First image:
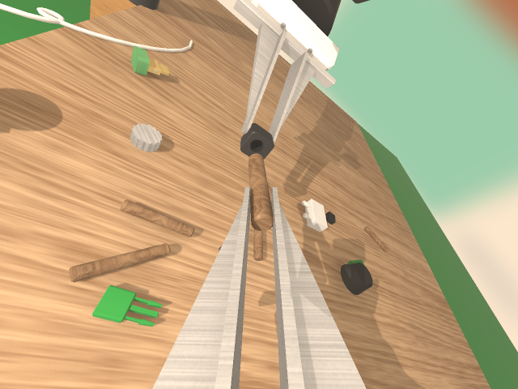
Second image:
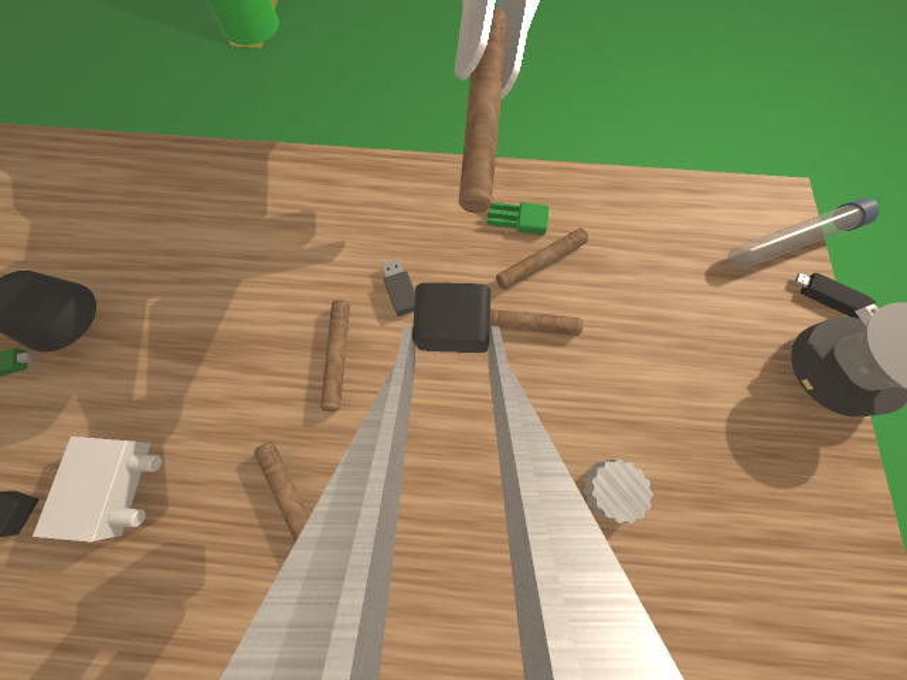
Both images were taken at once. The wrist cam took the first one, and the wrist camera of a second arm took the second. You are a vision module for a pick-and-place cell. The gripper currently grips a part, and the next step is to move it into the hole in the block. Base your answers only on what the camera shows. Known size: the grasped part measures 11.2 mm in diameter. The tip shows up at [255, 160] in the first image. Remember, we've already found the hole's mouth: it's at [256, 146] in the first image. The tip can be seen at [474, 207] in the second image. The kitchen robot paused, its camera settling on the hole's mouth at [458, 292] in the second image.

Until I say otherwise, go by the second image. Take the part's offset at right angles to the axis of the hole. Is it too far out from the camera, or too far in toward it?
Too far in toward the camera, 2.5 mm.
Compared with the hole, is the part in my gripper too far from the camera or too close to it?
It's too close to the camera.
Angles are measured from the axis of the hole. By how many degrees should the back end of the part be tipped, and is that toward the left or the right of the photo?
3°, toward the left.
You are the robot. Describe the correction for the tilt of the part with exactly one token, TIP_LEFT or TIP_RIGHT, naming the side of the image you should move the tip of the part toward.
TIP_RIGHT
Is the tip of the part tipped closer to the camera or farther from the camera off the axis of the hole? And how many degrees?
5° farther
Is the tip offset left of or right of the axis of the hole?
Right
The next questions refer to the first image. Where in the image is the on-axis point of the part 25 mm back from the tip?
[257, 177]
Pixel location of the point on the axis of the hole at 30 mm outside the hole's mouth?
[258, 165]
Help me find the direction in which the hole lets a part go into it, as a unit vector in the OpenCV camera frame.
[-0.05, -0.68, 0.73]
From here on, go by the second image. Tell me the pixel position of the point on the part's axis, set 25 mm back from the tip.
[481, 136]
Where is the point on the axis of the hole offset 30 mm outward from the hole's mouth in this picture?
[462, 209]
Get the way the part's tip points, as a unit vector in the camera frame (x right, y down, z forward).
[-0.09, 0.99, -0.08]
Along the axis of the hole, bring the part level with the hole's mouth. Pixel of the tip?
[471, 290]
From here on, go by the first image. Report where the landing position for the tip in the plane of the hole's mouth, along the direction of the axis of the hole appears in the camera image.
[254, 141]
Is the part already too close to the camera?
Yes
